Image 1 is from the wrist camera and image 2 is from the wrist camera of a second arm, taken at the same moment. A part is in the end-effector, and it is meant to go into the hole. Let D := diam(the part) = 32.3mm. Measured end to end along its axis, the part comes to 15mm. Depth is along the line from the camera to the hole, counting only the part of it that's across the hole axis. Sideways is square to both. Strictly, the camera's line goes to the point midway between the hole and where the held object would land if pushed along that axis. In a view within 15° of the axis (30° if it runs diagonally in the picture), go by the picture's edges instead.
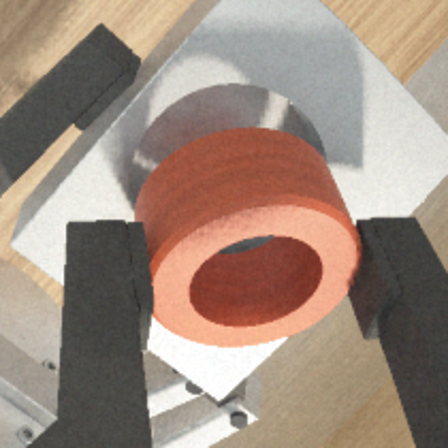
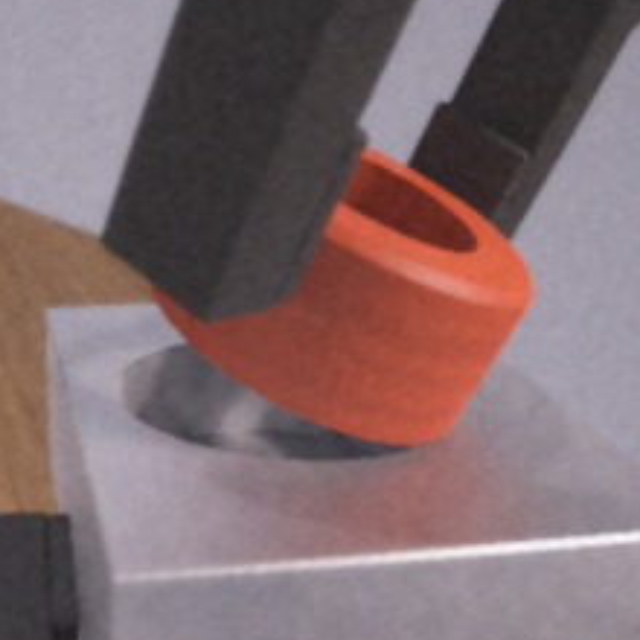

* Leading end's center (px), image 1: (235, 210)
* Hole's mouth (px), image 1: (231, 184)
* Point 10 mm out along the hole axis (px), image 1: (242, 204)
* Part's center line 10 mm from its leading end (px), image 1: (249, 256)
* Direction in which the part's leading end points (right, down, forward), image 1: [-0.02, -0.71, 0.71]
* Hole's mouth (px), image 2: (285, 388)
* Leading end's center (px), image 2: (308, 331)
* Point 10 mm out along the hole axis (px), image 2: (291, 290)
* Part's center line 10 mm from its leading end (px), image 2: (354, 242)
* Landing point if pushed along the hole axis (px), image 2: (303, 395)
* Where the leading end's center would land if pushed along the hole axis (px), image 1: (229, 197)
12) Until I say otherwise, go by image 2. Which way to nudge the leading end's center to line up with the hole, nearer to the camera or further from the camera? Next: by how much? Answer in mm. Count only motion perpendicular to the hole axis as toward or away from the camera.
1.3 mm further
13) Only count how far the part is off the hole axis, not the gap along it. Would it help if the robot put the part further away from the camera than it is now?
Yes
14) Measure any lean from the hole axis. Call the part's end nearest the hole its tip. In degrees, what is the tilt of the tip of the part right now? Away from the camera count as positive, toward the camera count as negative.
+9°
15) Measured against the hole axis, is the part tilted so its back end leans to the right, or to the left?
Right
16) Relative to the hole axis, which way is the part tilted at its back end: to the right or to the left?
Right
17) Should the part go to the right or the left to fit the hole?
It should go to the left.
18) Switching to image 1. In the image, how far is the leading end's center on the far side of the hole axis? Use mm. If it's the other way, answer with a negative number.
1.8
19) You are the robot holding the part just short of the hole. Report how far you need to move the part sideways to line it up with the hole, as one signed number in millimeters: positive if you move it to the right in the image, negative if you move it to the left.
+1.2 mm
